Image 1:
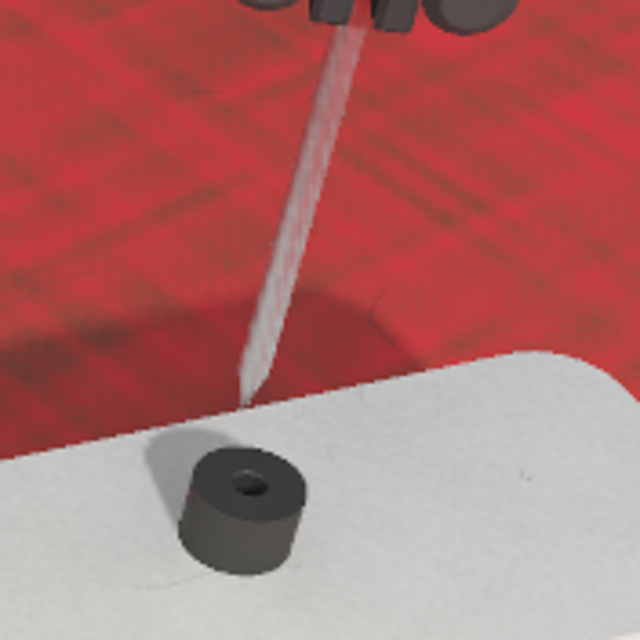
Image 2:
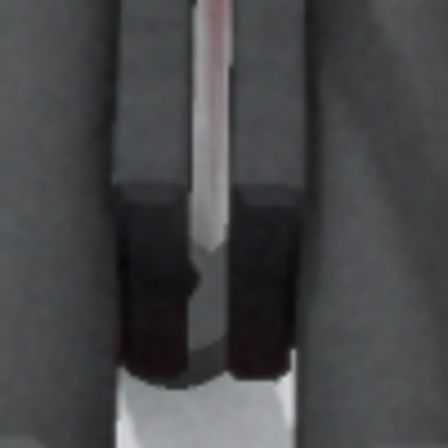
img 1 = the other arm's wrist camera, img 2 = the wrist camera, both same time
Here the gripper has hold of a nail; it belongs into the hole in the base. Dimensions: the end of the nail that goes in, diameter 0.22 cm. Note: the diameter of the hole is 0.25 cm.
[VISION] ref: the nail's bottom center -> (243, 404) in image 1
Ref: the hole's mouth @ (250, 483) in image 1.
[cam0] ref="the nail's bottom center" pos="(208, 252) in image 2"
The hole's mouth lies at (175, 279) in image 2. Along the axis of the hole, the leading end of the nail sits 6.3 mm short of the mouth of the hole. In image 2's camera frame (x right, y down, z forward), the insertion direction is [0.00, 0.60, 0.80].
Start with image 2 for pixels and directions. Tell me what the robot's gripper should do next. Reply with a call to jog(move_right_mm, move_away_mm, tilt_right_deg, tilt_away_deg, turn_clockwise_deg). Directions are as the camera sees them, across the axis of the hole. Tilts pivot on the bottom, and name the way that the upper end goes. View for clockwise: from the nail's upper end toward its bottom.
jog(-1.8, 1.2, 0, 0, 0)
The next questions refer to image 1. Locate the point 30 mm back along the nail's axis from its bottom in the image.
(344, 42)
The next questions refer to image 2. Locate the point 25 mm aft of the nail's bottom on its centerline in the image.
(212, 22)
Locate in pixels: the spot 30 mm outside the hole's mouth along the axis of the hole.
(173, 13)
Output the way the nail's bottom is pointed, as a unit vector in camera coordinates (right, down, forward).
[0.00, 0.60, 0.80]
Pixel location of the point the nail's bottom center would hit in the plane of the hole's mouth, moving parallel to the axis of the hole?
(207, 299)
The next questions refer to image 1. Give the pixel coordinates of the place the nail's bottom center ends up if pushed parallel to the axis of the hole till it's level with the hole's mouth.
(225, 470)
